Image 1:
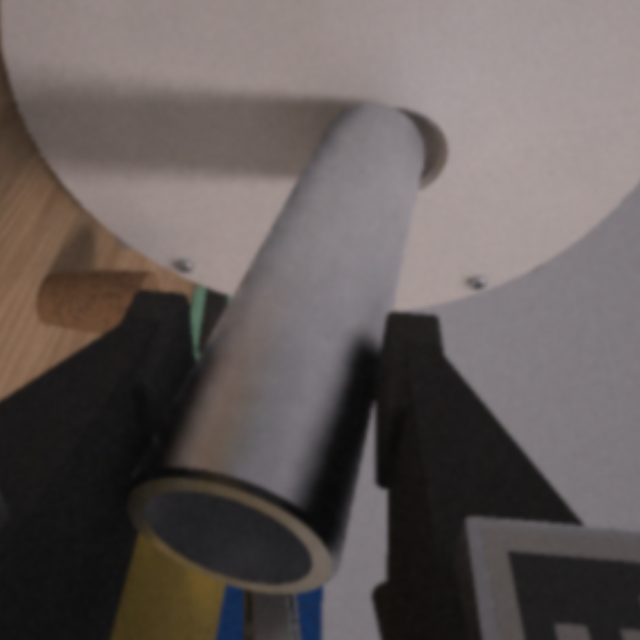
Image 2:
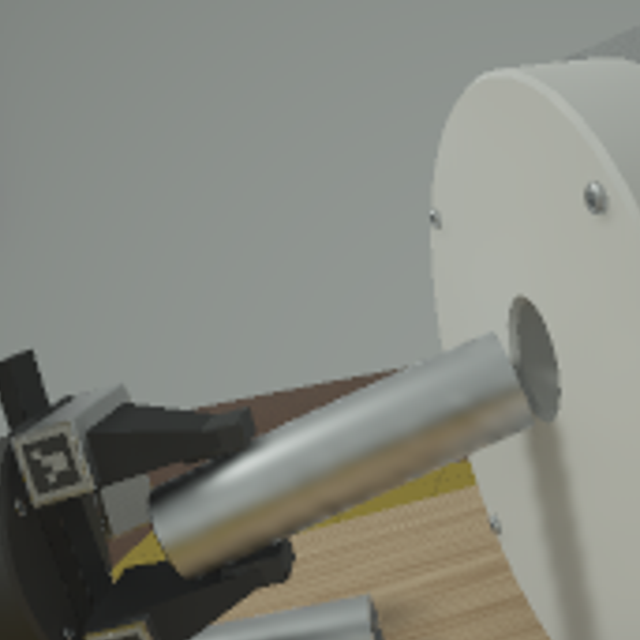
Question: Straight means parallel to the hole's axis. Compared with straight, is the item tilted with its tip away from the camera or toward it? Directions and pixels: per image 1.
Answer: It's tilted with its tip away from the camera.
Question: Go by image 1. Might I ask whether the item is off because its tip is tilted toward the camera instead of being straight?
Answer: No
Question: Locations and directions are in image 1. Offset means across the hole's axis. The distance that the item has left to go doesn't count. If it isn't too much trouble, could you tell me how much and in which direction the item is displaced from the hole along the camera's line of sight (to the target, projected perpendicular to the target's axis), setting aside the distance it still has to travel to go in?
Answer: 5.3 mm toward the camera
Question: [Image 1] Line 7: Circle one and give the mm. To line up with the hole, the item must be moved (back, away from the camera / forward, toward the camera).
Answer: Back, away from the camera, 5.3 mm
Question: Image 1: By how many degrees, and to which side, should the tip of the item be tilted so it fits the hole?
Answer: 10° to the left
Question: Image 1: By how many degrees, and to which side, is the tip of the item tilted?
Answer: 10° to the right
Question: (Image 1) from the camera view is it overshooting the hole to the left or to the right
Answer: to the left
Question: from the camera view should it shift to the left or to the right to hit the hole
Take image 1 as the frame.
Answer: to the right
